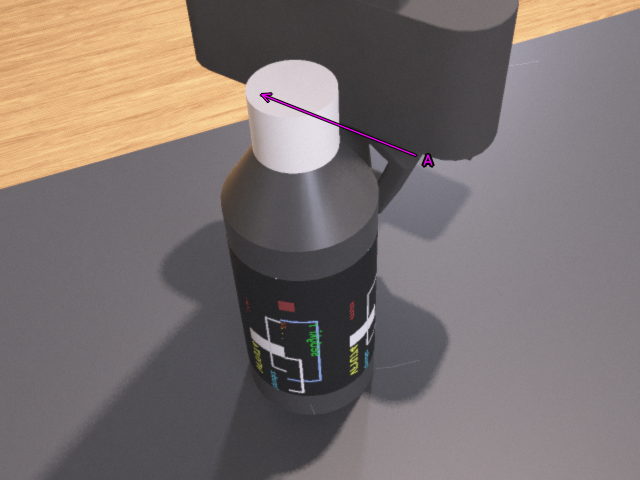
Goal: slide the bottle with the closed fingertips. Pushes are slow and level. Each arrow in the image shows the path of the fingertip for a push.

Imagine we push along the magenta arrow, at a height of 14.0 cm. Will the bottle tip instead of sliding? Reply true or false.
true
